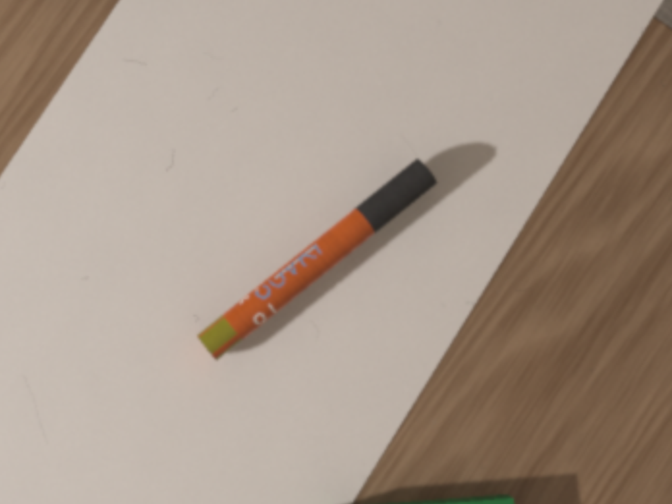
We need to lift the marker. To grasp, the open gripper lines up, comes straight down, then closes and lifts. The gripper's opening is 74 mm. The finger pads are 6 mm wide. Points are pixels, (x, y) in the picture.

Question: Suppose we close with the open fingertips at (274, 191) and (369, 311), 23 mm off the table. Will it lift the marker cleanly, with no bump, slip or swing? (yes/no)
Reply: no
